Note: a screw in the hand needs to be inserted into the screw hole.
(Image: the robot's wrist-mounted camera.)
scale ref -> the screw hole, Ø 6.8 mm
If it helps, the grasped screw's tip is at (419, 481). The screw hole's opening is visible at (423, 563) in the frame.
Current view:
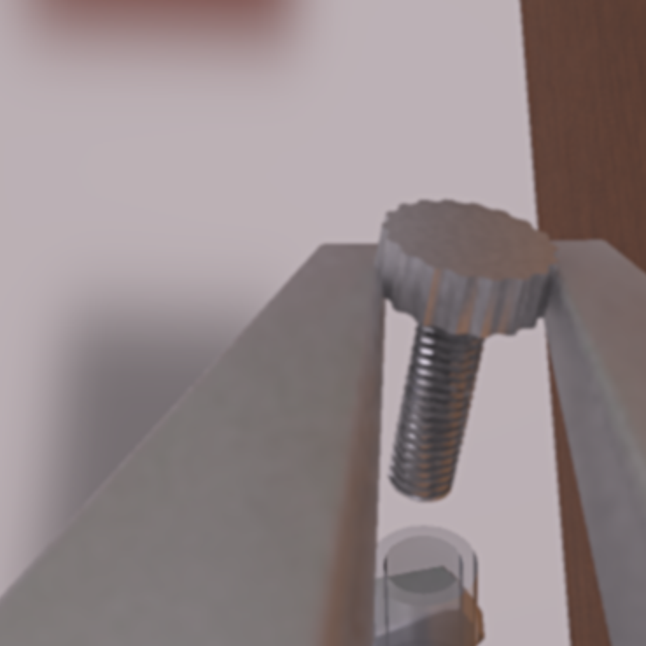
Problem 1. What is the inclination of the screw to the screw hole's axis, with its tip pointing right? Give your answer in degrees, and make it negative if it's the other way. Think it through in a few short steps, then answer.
Tip at (419, 481)
20 mm back along its center line: (461, 280)
If it were straight, that would be at (416, 277)
The difference has a component of 44.6 px right
At about 12.28 px/mm, that's 44.6 / 12.28 = 3.6 mm
Its back end leans asin(3.6 / 20) = 10° that way, so its tip points left
So: -10
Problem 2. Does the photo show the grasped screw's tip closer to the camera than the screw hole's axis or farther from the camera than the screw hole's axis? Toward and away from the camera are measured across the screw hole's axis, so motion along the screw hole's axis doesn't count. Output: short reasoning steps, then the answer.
Tip at (419, 481), screw hole at (423, 563)
Gap along the axis ≈ 4.9 mm
Pushed straight in, it lands at (420, 526)
Its miss has a component of 36.8 px farther from the camera
Scale that way ≈ 8.2 px/mm
Offset = 36.8 / 8.2 = 4.5 mm
So: Farther
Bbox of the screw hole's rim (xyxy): [383, 535, 462, 593]
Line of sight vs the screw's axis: 52°
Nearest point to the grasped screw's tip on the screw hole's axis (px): (422, 516)
